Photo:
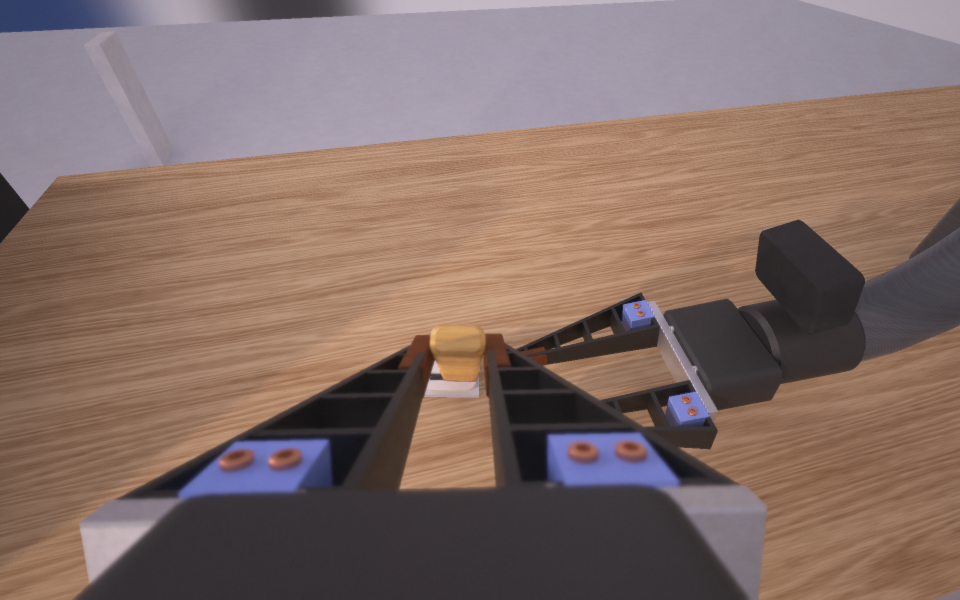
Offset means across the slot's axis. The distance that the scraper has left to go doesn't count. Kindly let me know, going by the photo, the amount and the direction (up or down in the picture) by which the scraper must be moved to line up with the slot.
Up, 3.2 mm
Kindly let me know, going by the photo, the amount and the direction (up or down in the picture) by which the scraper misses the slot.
Down, 3.2 mm
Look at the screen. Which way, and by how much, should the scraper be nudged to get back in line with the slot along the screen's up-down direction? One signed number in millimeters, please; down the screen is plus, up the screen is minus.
-3.2 mm
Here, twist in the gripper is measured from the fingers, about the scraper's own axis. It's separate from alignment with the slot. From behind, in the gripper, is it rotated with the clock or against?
with
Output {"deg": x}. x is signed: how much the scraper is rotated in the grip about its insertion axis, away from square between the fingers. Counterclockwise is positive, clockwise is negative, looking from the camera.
{"deg": -3}
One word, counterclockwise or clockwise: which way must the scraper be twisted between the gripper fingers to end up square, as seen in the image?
counterclockwise
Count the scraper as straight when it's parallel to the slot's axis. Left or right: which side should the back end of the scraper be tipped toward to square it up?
Left
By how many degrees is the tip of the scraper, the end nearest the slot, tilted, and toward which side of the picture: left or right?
2° to the left
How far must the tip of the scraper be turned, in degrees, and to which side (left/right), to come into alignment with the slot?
2 degrees, right
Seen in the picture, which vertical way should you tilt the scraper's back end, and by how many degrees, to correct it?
Down, 3°
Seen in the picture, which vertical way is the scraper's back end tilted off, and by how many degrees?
Up, 3°
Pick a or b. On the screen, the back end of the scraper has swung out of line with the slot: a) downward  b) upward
b
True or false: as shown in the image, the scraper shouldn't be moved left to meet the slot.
False
